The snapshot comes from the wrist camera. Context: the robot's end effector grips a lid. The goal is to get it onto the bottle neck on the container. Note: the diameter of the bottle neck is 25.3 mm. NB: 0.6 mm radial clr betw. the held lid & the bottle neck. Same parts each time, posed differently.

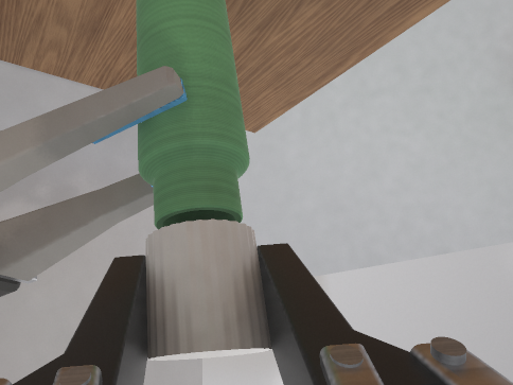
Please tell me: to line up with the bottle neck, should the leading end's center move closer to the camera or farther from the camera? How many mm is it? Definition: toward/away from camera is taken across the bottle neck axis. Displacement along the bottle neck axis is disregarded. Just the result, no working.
0 mm
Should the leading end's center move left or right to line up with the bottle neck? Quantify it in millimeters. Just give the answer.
0 mm
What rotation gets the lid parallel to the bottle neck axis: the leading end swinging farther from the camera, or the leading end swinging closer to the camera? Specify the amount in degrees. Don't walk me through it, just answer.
0°
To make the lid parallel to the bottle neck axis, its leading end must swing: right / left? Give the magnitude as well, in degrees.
0°
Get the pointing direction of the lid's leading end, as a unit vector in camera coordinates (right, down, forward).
[-0.07, -0.88, 0.46]

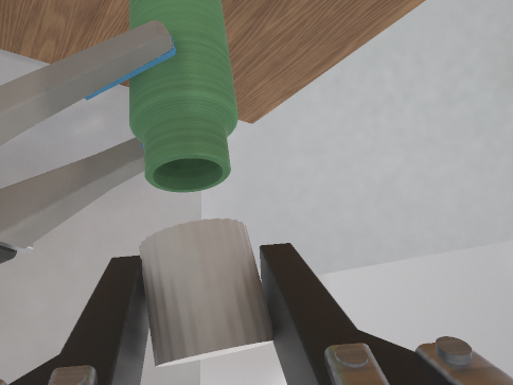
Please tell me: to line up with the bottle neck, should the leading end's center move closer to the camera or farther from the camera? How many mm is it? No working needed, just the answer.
3 mm closer
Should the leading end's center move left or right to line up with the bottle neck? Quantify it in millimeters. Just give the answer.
0 mm
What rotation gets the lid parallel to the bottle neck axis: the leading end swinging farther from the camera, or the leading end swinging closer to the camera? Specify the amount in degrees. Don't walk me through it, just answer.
0°
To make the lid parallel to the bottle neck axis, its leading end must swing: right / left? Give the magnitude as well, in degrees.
7° right
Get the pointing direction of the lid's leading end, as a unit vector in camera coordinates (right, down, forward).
[-0.19, -0.87, 0.45]

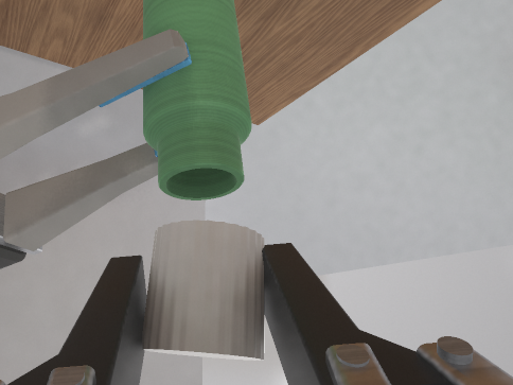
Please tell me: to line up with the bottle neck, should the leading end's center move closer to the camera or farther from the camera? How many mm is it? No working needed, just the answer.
2 mm closer
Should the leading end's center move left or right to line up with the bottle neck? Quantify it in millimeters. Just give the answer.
1 mm left
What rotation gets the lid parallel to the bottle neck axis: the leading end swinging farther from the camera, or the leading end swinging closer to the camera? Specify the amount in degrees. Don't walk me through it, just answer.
1° farther
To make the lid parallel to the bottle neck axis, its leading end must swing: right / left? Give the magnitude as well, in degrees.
8° left
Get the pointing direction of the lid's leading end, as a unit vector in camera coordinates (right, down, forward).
[0.08, -0.89, 0.44]

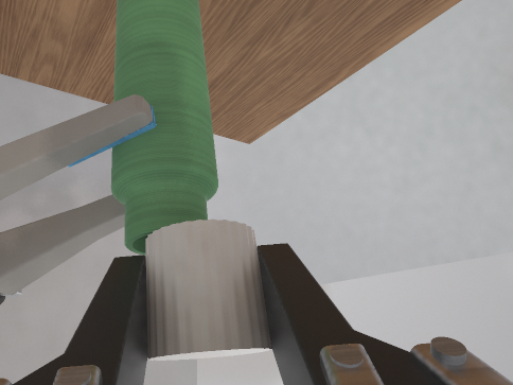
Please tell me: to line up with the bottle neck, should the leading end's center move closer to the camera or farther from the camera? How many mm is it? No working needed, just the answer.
8 mm farther
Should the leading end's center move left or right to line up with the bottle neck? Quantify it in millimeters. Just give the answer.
9 mm left
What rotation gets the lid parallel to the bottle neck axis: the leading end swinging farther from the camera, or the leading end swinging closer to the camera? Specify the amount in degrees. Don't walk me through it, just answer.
1° farther
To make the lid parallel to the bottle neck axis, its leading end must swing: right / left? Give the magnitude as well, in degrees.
0°
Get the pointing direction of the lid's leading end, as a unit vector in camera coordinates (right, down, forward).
[-0.07, -0.88, 0.46]
